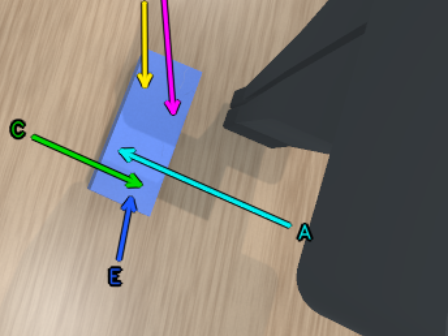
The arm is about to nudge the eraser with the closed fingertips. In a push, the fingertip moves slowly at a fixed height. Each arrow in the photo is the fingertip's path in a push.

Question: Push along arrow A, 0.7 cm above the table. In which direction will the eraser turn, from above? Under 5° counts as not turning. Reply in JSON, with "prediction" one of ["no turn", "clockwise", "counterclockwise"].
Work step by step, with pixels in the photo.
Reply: The push goes from (289, 225) to (121, 151).
In the photo, it goes mostly left.
The center of mass is at (144, 130).
The push's line passes below the center of mass.
Pushing left, below the center of mass, turns it clockwise.
Answer: {"prediction": "clockwise"}
